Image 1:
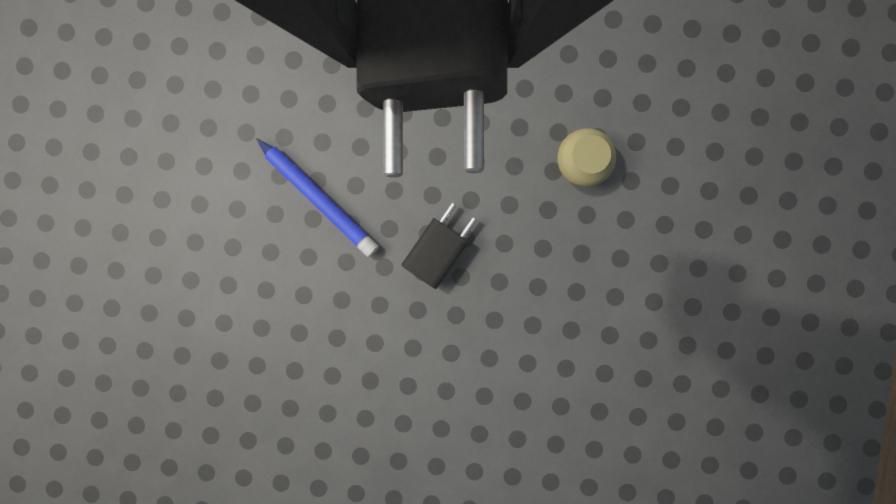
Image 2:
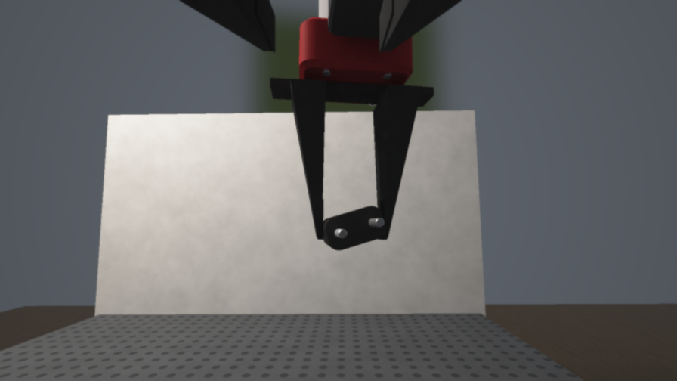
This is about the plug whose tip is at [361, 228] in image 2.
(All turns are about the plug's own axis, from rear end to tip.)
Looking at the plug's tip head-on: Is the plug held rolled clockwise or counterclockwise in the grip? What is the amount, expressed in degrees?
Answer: 17° counterclockwise
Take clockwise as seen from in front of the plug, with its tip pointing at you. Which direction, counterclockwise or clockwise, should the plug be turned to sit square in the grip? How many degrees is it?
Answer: 17° clockwise
